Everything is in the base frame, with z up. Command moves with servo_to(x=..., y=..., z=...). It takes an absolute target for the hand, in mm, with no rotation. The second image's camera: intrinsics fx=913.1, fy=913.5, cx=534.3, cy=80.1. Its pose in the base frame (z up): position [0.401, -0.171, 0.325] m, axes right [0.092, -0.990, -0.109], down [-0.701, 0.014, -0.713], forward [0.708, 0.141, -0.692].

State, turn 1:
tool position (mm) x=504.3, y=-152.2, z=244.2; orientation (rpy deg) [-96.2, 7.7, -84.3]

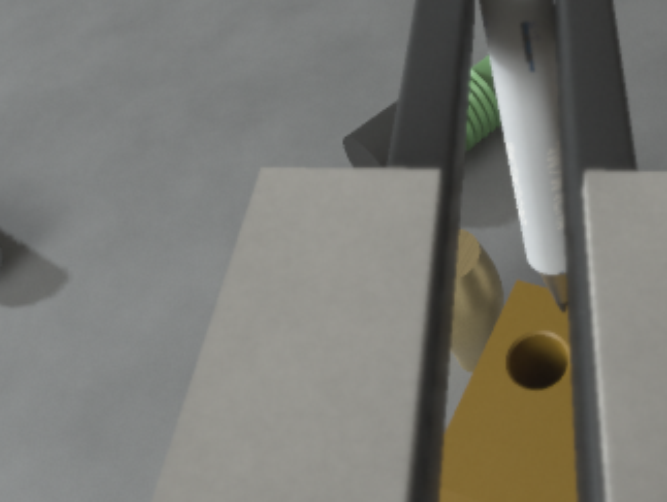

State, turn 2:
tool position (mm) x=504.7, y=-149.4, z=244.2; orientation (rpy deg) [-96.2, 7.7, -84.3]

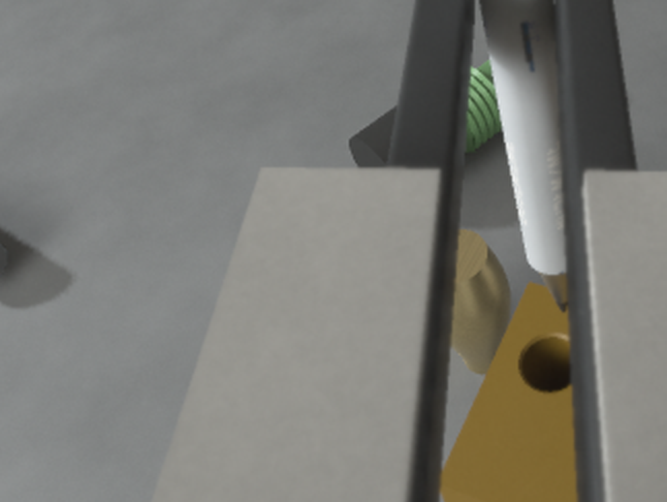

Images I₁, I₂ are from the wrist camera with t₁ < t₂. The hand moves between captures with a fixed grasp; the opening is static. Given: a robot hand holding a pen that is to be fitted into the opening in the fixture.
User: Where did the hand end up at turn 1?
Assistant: x=504.3, y=-152.2, z=244.2
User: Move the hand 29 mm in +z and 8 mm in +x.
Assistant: servo_to(x=512.7, y=-149.4, z=273.2)
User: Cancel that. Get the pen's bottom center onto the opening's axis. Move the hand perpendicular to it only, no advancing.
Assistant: servo_to(x=501.0, y=-145.8, z=244.2)
